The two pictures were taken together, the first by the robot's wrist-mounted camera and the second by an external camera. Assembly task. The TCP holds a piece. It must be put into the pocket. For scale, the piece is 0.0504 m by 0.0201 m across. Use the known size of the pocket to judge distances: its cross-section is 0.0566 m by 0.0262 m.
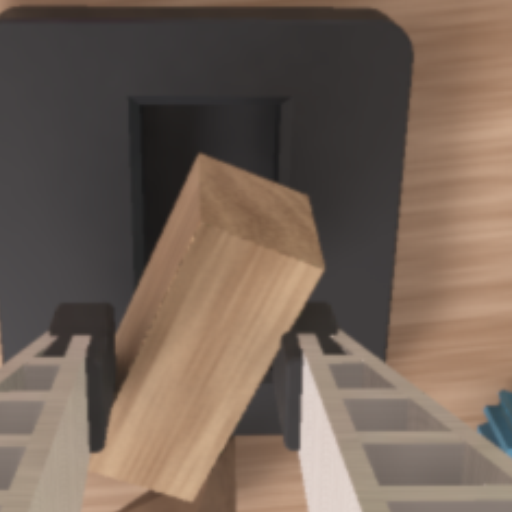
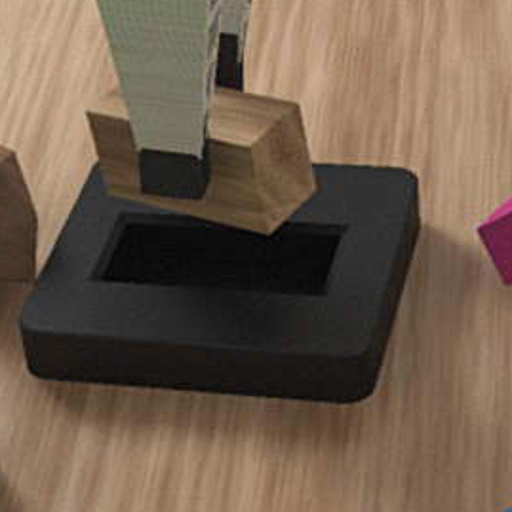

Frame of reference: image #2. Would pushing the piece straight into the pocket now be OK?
Not yet. Tilt the piece's tail end 6° right, pivoting on its leading end. Turn it 23° counterclockwise, as seen from its tail end. Shift the piece 3.2 mm to the near side. Then guide it straight in.
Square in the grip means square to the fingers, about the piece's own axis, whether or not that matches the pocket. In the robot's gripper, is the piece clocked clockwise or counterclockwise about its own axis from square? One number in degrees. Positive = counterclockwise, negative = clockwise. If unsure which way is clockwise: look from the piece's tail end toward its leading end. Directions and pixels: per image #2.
-23
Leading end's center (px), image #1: (195, 292)
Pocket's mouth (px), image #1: (210, 249)
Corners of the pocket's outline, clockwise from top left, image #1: (139, 107), (282, 107), (272, 374), (146, 375)
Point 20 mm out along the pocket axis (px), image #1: (211, 293)
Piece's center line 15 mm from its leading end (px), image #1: (195, 339)
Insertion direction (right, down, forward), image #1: [-0.03, -0.41, 0.91]
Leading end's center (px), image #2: (210, 192)
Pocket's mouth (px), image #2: (220, 252)
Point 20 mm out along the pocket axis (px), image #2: (212, 186)
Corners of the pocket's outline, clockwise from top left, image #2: (125, 216), (341, 229), (320, 291), (97, 276)
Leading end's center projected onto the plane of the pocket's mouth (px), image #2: (216, 245)
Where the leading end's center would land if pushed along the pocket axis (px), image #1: (195, 256)
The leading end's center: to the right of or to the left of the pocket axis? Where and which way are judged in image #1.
Left
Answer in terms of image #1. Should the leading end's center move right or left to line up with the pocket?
Right
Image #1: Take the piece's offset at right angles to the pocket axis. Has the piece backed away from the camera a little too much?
Yes
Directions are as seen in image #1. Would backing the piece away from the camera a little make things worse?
Yes
